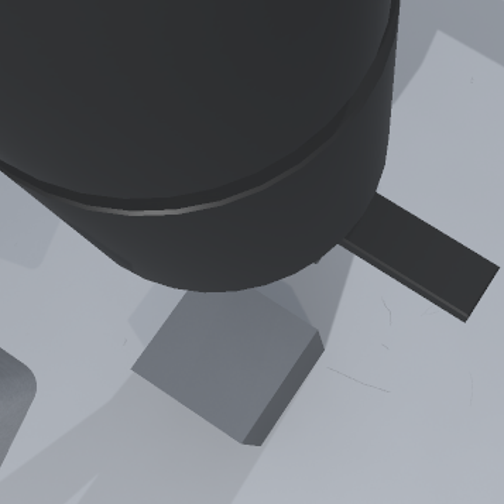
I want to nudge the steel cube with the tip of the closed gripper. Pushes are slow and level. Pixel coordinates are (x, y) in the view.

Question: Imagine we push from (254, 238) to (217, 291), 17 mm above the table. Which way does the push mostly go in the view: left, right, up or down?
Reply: down

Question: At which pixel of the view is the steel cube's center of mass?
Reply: (236, 358)

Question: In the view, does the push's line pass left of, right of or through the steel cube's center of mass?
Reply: Left of it

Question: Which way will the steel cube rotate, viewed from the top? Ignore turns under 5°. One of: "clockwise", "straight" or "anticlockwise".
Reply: anticlockwise
